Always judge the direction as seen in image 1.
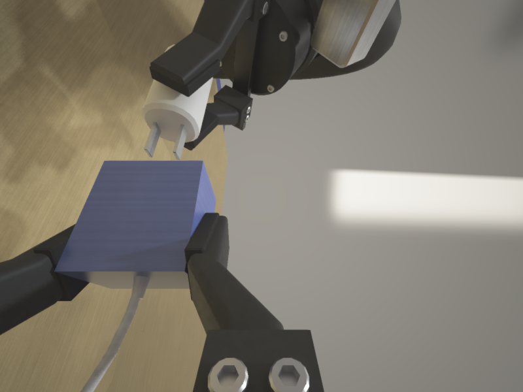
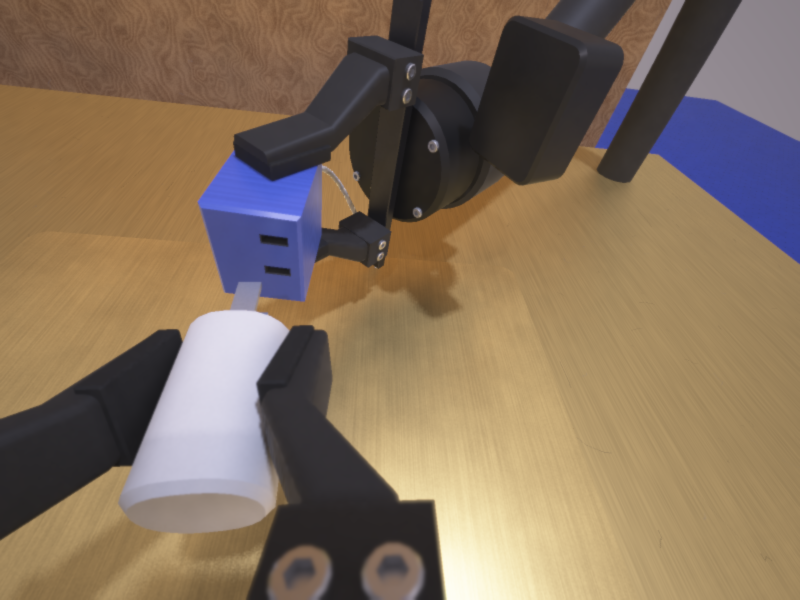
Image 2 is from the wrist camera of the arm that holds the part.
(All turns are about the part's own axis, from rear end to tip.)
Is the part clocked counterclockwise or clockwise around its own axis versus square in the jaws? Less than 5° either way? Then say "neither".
Counterclockwise
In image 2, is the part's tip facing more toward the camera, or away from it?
Away
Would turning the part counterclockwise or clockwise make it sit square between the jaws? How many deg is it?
7° clockwise
